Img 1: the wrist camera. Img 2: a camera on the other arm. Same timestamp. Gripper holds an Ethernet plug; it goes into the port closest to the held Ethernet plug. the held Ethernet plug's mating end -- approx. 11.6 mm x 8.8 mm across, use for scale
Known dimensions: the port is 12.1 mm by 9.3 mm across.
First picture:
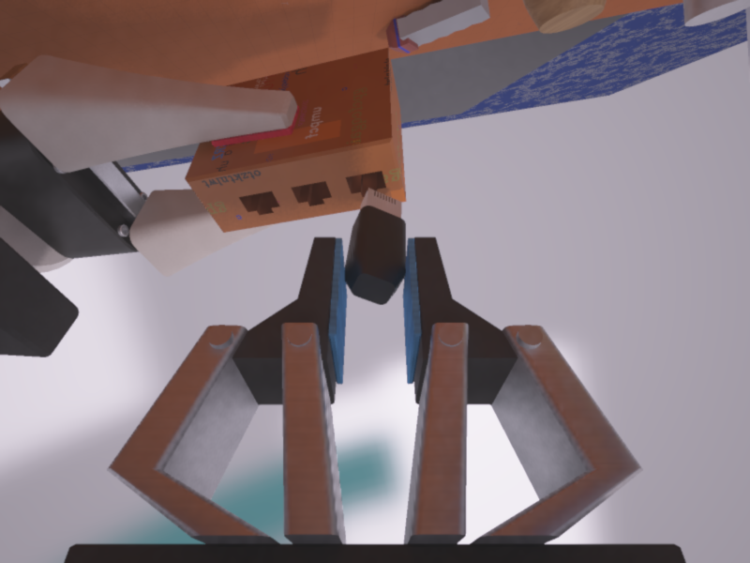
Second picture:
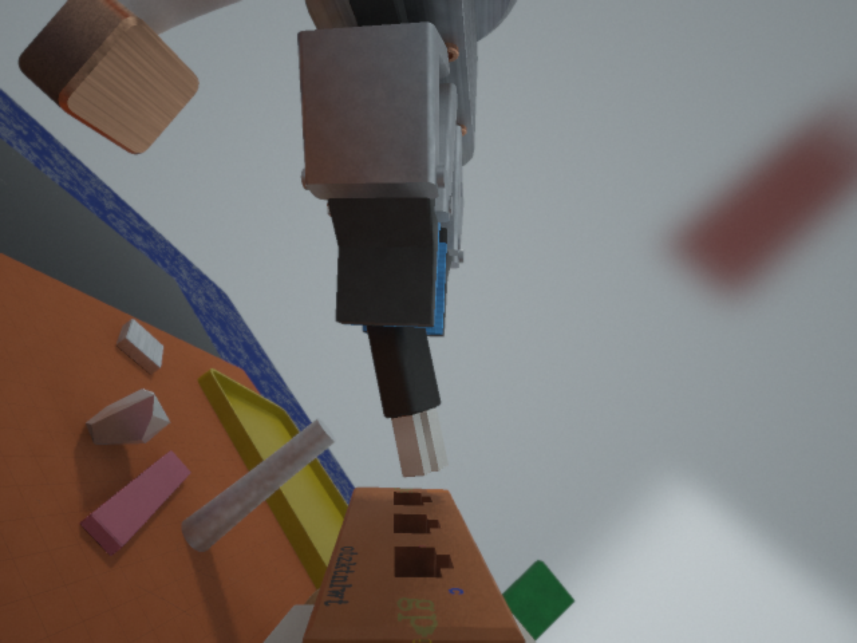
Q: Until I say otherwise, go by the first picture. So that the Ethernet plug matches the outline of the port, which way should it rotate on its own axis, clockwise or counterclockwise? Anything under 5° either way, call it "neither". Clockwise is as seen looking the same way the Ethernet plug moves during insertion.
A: counterclockwise

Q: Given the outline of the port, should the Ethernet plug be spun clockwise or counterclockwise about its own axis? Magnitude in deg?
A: counterclockwise, 35.8°
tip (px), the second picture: [425, 469]
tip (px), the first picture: [381, 203]
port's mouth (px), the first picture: [366, 182]
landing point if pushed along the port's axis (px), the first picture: [380, 190]
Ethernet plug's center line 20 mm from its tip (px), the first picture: [378, 235]
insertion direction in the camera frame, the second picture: [-0.05, 0.99, -0.13]
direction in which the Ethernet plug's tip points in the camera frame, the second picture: [0.21, 0.97, -0.11]

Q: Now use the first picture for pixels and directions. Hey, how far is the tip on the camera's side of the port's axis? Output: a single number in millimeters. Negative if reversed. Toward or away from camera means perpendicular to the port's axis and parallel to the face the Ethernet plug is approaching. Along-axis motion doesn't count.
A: -3.3

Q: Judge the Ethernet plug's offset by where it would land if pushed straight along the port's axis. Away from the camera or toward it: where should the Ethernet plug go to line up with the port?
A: Toward it
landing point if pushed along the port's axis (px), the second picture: [424, 494]

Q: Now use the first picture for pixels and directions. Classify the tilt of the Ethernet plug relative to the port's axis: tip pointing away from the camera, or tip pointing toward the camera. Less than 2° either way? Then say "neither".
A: away
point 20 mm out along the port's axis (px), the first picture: [365, 225]

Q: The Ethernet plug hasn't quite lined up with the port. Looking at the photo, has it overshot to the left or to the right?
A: It has overshot to the right.

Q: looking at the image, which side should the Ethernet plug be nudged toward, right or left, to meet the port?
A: left
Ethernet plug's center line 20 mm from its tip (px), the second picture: [409, 392]

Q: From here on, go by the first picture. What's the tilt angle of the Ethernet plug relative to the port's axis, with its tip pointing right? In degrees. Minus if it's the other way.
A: 3.2

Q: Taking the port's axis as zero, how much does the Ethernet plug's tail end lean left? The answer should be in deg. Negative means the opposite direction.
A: 3.2
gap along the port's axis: 6.1 mm
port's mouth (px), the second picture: [408, 498]
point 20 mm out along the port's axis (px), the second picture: [412, 415]
